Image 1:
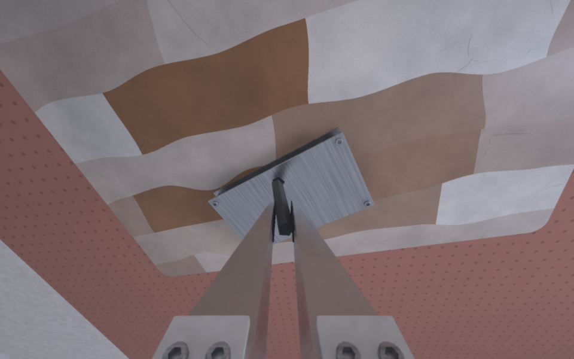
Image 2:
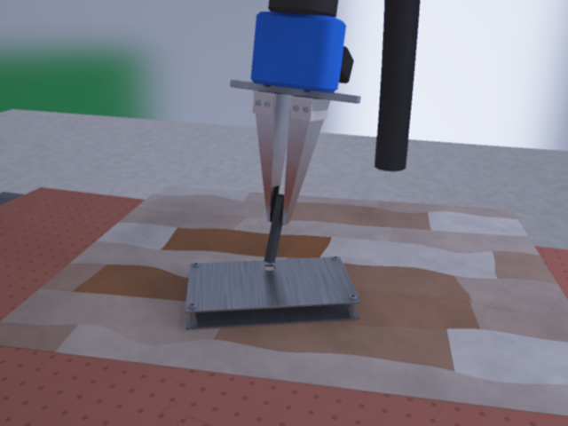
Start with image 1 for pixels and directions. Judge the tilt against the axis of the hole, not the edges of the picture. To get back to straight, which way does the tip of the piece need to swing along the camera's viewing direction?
Toward the camera
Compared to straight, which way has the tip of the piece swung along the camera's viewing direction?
Away from the camera
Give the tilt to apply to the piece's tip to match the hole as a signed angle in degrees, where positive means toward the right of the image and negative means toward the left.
+8.4°
